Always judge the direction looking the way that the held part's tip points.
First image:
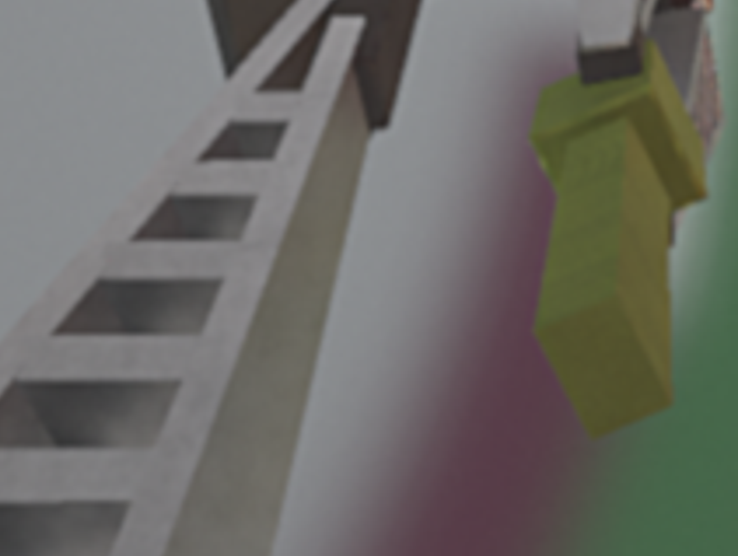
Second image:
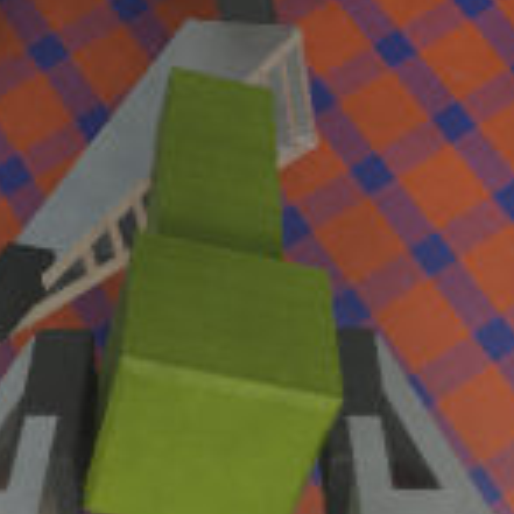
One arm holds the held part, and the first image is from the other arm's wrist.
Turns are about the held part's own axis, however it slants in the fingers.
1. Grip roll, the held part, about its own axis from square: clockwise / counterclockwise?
Clockwise
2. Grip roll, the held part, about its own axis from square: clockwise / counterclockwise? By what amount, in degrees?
Clockwise, 15 deg
